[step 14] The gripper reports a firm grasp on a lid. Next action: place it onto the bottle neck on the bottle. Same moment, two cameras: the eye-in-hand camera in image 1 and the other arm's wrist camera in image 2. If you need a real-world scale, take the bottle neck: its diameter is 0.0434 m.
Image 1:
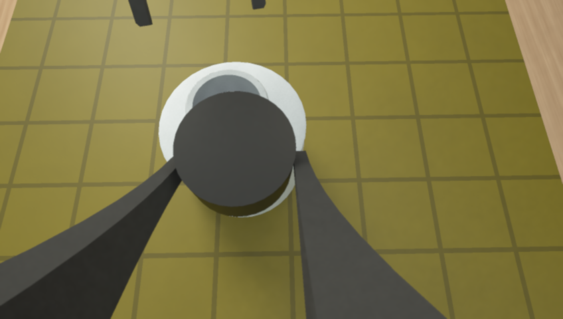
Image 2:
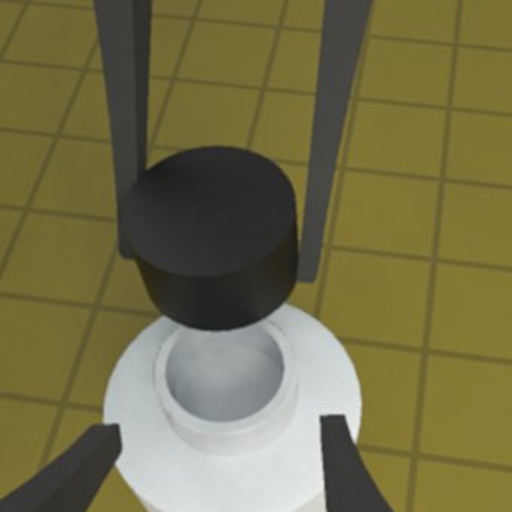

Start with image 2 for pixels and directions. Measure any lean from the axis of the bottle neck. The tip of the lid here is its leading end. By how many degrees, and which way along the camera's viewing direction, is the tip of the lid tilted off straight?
3° toward the camera

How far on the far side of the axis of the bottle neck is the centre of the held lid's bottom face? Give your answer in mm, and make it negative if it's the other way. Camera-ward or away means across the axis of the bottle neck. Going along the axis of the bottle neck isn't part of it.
+34.4

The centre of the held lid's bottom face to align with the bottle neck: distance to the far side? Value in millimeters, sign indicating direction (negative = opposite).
-34.4
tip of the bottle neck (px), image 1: (227, 104)
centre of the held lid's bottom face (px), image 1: (239, 164)
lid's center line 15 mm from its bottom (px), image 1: (237, 154)
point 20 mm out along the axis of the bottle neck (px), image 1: (220, 82)
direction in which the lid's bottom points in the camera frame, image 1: [-0.04, 0.31, 0.95]
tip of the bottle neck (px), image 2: (224, 368)
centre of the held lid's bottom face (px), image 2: (222, 267)
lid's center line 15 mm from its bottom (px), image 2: (214, 234)
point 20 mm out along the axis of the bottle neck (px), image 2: (216, 331)
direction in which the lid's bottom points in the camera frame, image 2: [0.04, 0.45, 0.89]
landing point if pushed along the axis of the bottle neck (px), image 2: (222, 272)
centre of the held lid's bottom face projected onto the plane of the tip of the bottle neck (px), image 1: (240, 166)
